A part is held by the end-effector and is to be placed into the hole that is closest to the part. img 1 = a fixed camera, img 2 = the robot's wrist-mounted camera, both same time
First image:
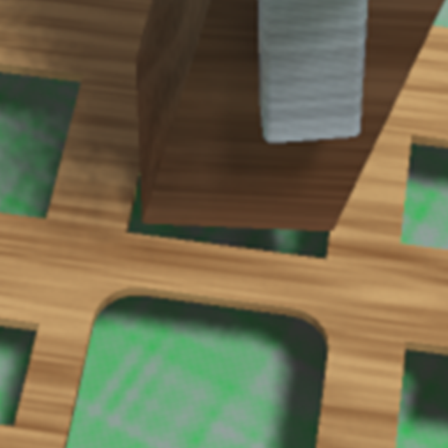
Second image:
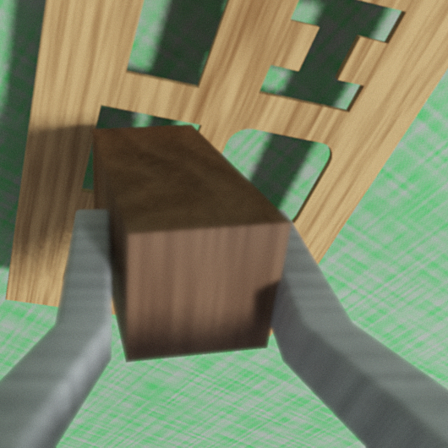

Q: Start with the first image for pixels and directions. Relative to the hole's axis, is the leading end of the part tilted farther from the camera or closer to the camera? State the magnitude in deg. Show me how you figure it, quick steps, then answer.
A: Leading end at x=232, y=144
10 mm back along its center line: x=246, y=104
If it were straight, that would be at x=234, y=98
The difference has a component of 5.4 px closer to the camera
At about 5.85 px/mm, that's 5.4 / 5.85 = 0.9 mm
Its tail end leans asin(0.9 / 10) = 5° that way, so its leading end points farther from the camera
Answer: farther, 5°
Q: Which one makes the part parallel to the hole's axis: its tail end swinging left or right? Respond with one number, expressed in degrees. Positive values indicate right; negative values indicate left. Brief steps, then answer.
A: Leading end at x=232, y=144
10 mm back along its center line: x=246, y=104
If it were straight, that would be at x=234, y=98
The difference has a component of 13.0 px right
At about 7.59 px/mm, that's 13.0 / 7.59 = 1.7 mm
Its tail end leans asin(1.7 / 10) = 10° that way, so its leading end points left
Answer: -10
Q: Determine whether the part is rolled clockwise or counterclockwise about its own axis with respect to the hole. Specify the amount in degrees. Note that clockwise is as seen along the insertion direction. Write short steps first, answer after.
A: Across its leading end, its midline runs from x=138, y=140 to x=324, y=149
Matched to the hole, that would run from x=140, y=123 to x=324, y=166
So it's rolled about 12° counterclockwise
Answer: counterclockwise, 12°
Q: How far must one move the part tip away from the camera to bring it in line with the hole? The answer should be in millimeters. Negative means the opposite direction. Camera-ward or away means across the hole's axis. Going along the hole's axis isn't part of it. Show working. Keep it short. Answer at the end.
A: The first image: leading end at x=232, y=144, hole at x=239, y=166
The second image: leading end at x=141, y=173, hole at x=138, y=159
Let g be the gap along the axis, d the offset away from the first image's camera, and s the offset to the right in the first image
s ≈ -1.1 mm
In the first image it looks 2.9 mm out along the axis: 0.61 g + 0.79 d = 2.9
In the second image it looks 0.1 mm across the axis (right is positive): -0.96 d + 0.28 s = 0.1
Solving: g = 5.3 mm, d = -0.4 mm
Answer: 0.4
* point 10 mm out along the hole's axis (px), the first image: x=241, y=121
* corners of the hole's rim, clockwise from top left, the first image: x=158, y=80, x=347, y=103, x=326, y=259, x=125, y=232
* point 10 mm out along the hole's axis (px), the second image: x=141, y=179
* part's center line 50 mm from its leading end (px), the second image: x=198, y=284
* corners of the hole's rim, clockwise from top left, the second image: x=100, y=104, x=201, y=125, x=171, y=207, x=81, y=191
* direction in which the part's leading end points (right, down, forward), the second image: [-0.12, -0.44, 0.89]
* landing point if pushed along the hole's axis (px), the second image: x=139, y=163
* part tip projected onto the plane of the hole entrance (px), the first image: x=231, y=168
